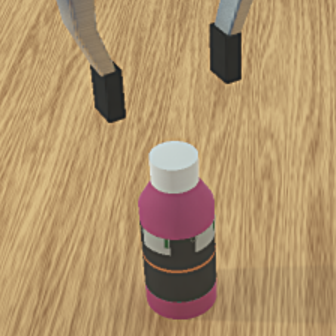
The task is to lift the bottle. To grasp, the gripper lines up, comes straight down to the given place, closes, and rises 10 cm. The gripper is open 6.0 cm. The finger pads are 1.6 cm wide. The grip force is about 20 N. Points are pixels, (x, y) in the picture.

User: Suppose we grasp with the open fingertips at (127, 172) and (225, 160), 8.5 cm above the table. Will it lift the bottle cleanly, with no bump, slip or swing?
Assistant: No.
